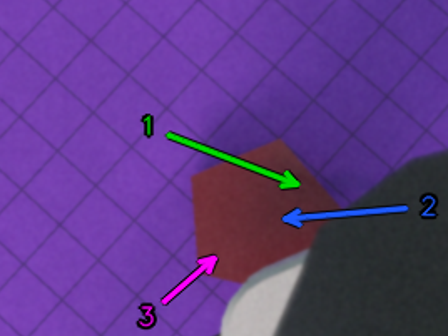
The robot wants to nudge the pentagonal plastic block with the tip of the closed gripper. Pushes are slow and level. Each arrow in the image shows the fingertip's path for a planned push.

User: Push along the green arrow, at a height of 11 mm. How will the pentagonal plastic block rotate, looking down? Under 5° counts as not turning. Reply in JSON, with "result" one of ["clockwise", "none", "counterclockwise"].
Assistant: {"result": "clockwise"}
